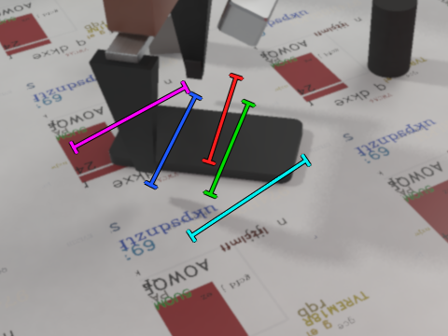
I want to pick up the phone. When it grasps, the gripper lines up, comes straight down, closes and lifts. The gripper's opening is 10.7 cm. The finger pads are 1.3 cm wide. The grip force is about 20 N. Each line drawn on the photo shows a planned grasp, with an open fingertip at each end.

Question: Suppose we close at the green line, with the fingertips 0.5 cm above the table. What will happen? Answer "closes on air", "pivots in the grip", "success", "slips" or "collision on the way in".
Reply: success
